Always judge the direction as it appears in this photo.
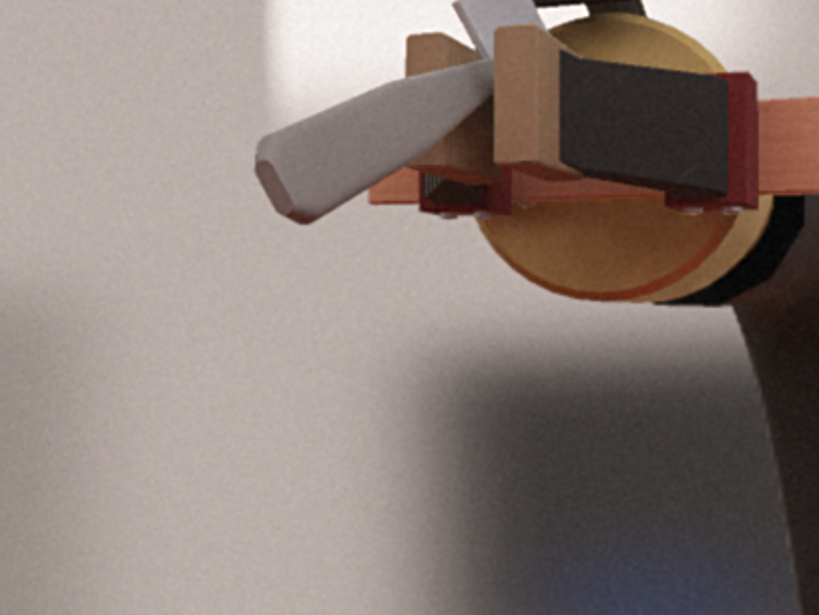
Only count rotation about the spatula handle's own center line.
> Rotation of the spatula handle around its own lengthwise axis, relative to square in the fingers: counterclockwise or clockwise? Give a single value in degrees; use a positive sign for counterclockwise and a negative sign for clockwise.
24
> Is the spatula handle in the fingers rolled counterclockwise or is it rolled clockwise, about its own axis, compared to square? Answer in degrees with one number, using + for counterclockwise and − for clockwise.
24
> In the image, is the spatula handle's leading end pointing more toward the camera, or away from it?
toward
